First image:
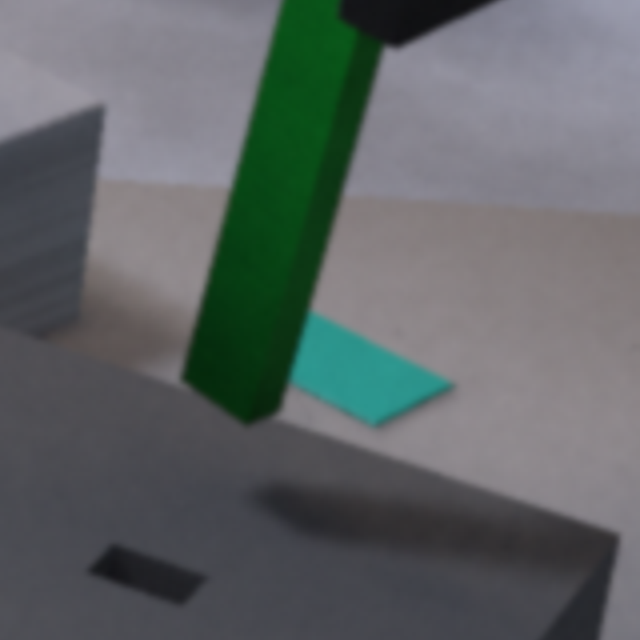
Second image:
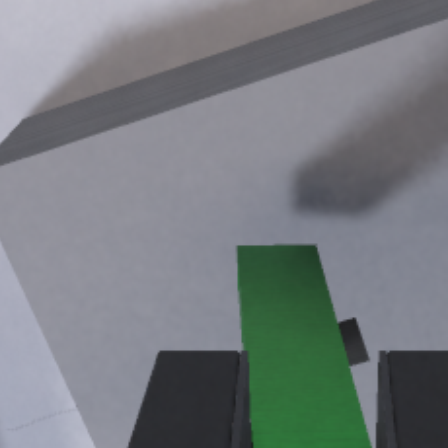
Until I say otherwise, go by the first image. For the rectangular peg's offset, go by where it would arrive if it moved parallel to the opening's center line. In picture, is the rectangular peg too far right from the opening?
Yes

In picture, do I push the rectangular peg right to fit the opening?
No

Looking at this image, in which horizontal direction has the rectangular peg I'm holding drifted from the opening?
To the right.

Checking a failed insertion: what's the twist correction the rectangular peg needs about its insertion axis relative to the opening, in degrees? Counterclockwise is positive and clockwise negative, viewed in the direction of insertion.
18°

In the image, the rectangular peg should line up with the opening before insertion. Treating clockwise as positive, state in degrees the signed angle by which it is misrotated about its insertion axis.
+18°

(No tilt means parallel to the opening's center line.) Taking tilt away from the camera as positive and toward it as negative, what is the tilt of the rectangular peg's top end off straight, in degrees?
-2°

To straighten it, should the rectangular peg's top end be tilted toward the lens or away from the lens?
Away from the lens, 2 degrees.

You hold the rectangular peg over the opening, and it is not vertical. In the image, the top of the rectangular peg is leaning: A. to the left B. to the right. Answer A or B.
B

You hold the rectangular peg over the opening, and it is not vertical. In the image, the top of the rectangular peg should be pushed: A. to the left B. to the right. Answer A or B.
A

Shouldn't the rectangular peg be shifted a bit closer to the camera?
Yes

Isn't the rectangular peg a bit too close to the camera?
No

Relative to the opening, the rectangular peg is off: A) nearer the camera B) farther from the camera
B
